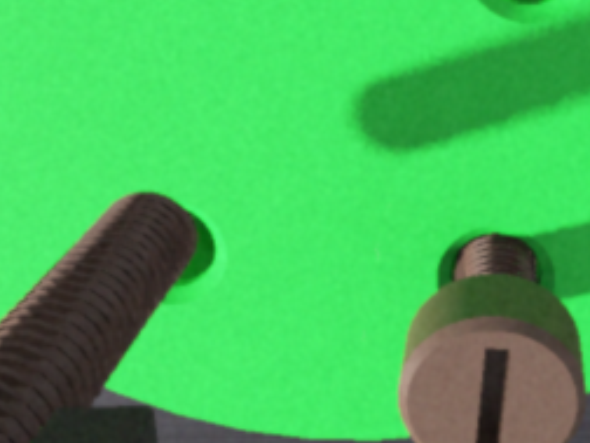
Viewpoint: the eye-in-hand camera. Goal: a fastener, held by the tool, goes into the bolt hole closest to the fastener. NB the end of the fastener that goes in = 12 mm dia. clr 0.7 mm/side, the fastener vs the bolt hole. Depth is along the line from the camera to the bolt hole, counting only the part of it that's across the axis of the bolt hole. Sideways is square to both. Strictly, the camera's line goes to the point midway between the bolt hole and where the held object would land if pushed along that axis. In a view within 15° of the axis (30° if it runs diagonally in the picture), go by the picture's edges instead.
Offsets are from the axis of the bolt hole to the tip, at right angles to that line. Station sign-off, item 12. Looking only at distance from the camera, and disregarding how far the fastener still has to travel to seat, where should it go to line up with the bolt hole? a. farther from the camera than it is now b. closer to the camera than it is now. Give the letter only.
a
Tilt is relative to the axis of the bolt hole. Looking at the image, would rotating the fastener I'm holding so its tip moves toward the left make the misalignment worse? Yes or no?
No
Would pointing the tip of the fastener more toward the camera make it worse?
No
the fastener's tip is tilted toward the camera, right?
no
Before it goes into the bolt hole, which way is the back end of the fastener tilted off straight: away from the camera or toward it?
The back end is tilted 2.7° toward the camera.
